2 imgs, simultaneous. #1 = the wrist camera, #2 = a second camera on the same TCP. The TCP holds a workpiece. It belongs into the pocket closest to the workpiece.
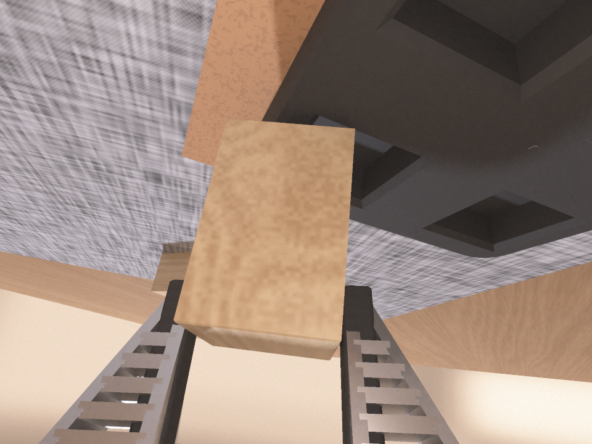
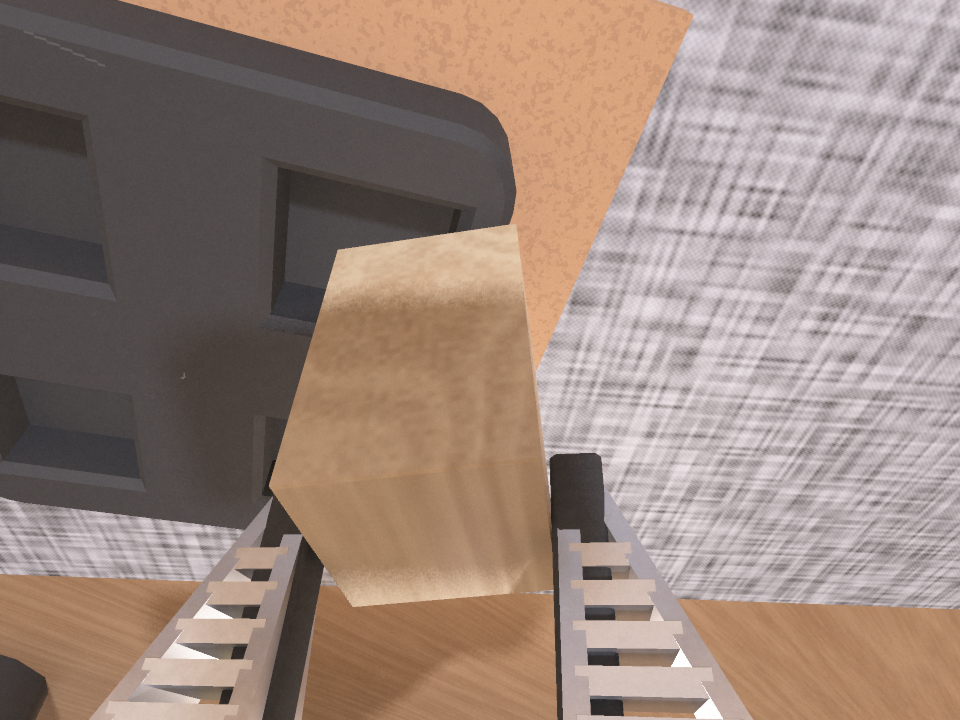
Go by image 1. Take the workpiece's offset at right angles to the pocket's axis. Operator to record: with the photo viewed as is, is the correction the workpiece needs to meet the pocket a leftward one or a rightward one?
Rightward
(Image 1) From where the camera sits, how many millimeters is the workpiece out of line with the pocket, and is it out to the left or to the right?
13.9 mm, to the left
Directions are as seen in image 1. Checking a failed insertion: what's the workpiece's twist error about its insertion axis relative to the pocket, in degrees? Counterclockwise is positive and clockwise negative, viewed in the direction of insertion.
24°
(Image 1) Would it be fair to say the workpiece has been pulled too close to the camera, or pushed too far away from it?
pulled
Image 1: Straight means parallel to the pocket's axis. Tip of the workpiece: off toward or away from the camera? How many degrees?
Away, 2°
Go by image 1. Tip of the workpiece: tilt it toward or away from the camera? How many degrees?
Toward, 2°
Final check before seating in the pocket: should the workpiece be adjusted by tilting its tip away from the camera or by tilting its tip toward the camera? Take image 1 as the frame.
It should be adjusted by tilting its tip 2° toward the camera.
